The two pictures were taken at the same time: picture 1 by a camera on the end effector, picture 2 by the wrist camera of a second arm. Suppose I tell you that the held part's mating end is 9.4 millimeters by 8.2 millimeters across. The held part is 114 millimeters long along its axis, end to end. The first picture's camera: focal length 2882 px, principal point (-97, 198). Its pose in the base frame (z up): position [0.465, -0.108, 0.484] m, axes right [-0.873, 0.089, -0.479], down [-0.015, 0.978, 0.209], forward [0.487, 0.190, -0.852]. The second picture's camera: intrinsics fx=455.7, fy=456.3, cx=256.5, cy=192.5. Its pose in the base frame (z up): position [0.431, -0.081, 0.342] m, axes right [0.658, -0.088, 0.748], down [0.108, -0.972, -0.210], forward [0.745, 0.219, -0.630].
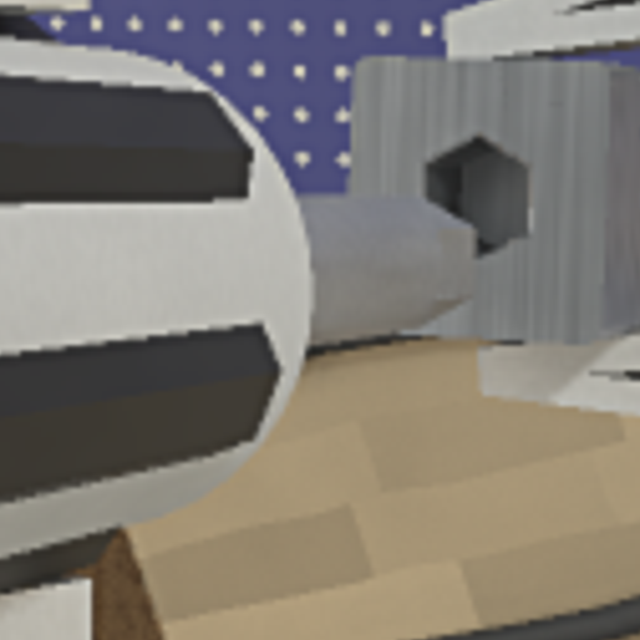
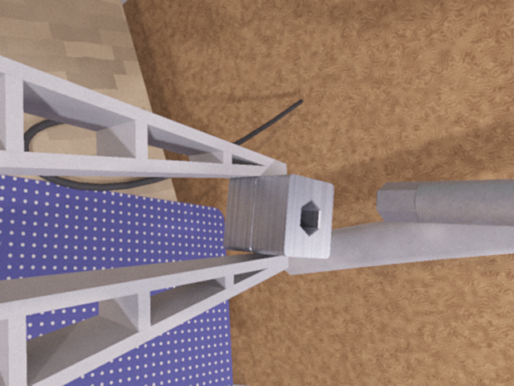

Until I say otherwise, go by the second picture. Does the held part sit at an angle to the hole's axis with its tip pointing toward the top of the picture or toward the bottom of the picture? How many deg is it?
0°
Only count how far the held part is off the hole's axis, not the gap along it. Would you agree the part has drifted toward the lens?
Yes
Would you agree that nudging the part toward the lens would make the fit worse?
Yes
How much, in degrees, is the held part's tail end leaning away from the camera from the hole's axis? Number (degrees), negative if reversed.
1
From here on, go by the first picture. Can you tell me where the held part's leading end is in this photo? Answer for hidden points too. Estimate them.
(420, 261)
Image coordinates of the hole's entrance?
(474, 198)
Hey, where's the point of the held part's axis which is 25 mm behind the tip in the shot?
(301, 271)
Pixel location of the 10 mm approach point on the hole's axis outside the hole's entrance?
(439, 199)
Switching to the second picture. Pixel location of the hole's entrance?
(310, 217)
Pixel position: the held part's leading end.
(383, 201)
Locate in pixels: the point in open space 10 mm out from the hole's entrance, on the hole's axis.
(341, 218)
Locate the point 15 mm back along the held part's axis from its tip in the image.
(447, 202)
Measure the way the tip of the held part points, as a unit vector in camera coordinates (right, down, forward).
[-0.73, 0.01, 0.69]
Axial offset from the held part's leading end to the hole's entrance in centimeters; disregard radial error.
2.35 cm
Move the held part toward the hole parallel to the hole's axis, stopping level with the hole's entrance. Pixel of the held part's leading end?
(305, 201)
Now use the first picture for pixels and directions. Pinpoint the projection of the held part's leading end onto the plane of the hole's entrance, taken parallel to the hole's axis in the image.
(506, 253)
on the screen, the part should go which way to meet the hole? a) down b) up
b
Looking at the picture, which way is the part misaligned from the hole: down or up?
Down
